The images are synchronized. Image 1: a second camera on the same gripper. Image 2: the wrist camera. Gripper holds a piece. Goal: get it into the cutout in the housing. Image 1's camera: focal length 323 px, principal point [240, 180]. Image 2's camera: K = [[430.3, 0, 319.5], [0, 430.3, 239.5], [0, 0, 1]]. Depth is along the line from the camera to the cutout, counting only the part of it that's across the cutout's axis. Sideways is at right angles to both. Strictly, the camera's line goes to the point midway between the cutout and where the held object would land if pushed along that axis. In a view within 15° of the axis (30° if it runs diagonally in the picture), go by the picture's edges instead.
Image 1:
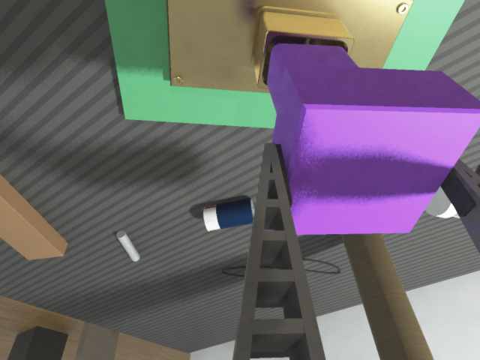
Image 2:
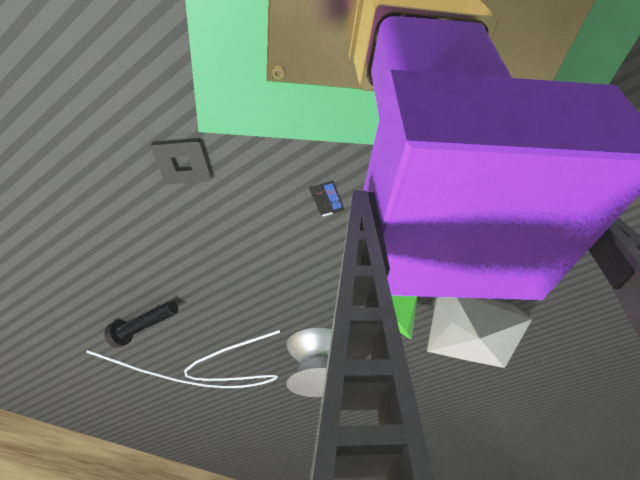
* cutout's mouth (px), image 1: [303, 64]
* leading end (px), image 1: [304, 68]
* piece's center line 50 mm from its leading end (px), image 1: [330, 114]
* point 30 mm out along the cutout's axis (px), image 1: [314, 93]
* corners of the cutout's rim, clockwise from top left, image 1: [270, 35], [349, 43], [332, 90], [262, 84]
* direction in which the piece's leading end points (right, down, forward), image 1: [-0.08, -0.67, 0.74]
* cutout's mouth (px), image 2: [425, 55]
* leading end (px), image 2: [426, 53]
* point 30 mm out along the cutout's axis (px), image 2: [444, 91]
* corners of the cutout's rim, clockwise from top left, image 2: [381, 12], [490, 24], [464, 93], [366, 85]
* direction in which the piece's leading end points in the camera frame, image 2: [-0.02, -0.78, 0.63]
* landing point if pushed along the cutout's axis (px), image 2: [425, 52]
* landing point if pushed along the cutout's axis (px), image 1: [304, 67]
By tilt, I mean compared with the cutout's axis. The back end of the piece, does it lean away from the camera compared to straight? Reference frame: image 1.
No
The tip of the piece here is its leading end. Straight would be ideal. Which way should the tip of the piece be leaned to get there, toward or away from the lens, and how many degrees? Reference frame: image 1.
Toward the lens, 3°
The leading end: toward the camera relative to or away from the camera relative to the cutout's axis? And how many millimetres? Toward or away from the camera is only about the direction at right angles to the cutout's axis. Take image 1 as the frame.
away, 1.6 mm
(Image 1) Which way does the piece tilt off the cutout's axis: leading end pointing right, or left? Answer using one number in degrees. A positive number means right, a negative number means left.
-4
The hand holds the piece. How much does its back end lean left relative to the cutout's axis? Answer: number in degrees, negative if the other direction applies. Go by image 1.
-4
